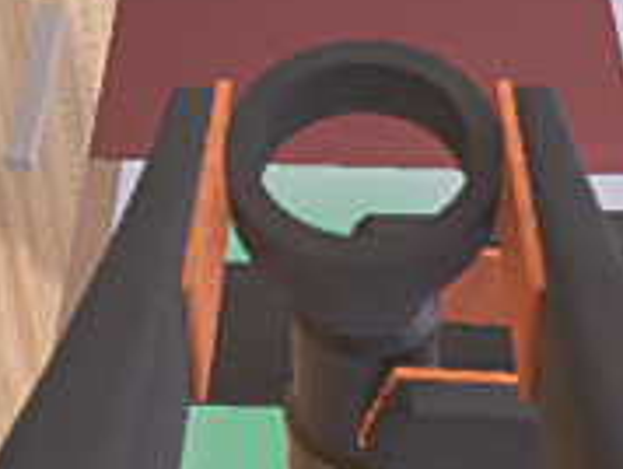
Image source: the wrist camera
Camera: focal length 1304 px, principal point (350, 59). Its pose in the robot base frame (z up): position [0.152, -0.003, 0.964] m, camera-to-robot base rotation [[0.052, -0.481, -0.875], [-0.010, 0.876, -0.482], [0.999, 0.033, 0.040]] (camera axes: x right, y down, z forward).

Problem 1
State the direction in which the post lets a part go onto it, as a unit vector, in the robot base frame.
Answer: [-0.92, 0.39, 0.06]
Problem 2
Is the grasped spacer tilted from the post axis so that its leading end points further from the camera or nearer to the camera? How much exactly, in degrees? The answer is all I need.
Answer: further, 10 deg
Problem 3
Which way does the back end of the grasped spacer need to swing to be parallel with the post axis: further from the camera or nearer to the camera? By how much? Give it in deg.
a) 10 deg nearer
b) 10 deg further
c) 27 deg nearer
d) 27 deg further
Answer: b
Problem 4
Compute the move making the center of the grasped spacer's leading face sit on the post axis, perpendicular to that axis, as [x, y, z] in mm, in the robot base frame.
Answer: [-2.0, -4.9, 0.5]
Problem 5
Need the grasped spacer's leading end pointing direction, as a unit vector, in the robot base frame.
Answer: [-0.97, 0.22, 0.06]
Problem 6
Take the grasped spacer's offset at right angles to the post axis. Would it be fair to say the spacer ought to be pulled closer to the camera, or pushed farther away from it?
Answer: pushed
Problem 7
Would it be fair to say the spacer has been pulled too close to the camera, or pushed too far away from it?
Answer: pulled
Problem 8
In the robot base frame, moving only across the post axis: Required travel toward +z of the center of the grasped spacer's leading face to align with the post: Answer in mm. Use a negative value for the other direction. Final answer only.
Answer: 0.5
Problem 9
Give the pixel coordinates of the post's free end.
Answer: (365, 288)
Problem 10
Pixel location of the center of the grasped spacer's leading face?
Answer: (363, 194)
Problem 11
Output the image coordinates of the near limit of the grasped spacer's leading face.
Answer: (362, 311)
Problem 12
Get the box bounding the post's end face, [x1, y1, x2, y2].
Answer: [303, 243, 427, 337]
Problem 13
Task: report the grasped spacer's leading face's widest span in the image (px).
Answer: 268 px
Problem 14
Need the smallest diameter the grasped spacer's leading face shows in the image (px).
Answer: 219 px
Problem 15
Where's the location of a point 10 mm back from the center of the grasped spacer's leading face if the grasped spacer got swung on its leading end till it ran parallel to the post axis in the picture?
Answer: (363, 135)
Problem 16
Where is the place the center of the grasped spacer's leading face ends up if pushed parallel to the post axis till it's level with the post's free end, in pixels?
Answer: (363, 317)
